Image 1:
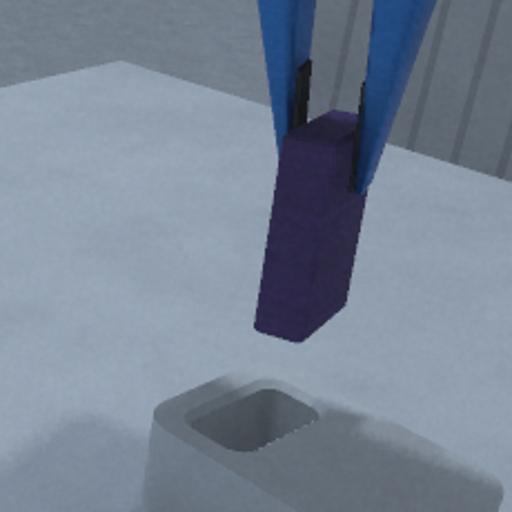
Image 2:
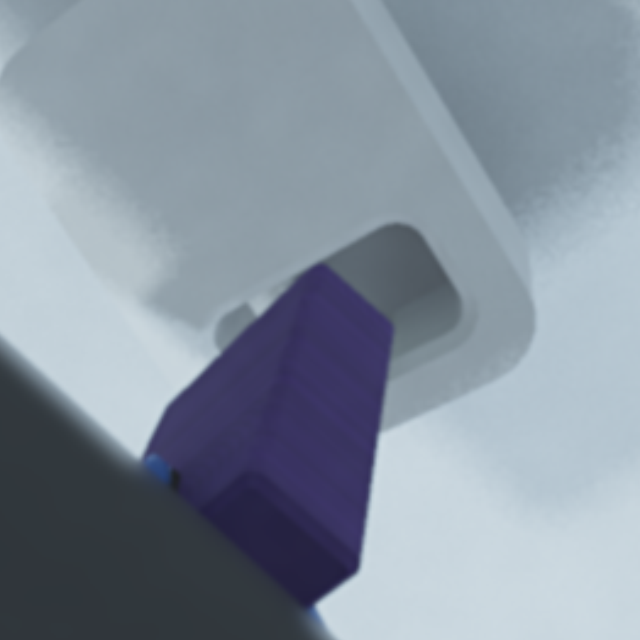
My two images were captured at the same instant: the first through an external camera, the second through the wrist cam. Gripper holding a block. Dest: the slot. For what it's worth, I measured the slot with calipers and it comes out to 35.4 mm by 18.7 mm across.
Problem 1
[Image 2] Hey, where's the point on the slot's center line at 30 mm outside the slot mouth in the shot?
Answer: x=303, y=414
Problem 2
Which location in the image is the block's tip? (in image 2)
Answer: x=274, y=369
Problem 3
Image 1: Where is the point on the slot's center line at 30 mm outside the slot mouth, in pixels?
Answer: x=277, y=310
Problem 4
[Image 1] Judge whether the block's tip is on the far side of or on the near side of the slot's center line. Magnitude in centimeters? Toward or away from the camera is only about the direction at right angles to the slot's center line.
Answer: near side, 0.42 cm
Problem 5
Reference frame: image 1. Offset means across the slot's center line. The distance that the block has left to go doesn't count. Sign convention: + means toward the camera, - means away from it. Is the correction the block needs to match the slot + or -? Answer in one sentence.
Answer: The correction is -.
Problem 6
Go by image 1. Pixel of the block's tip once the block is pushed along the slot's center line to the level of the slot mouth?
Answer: x=277, y=425
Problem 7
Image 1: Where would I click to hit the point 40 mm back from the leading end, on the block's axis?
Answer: x=328, y=158
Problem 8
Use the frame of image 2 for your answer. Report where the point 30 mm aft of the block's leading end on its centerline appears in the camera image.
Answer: x=229, y=503
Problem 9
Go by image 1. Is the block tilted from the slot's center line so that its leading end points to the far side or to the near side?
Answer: near side
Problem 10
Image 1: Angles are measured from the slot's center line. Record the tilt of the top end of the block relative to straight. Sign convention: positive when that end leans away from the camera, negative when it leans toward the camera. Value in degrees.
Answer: 2.8°
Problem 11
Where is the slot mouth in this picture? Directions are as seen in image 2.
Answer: x=331, y=328
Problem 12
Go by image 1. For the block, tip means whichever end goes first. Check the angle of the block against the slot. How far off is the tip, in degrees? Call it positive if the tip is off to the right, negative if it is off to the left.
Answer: +2.1°
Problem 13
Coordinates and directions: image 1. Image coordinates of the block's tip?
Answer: x=300, y=319
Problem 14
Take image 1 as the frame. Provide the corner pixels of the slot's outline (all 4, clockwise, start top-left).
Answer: x=184, y=418, x=271, y=378, x=327, y=408, x=240, y=451
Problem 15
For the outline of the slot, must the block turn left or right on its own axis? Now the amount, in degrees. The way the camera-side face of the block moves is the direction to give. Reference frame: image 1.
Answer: left, 14.7°
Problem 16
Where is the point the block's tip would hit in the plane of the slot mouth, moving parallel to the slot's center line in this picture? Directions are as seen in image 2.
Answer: x=308, y=287
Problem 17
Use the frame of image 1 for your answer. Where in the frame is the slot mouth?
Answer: x=256, y=413
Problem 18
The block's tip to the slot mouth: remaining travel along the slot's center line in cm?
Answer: 3.07 cm
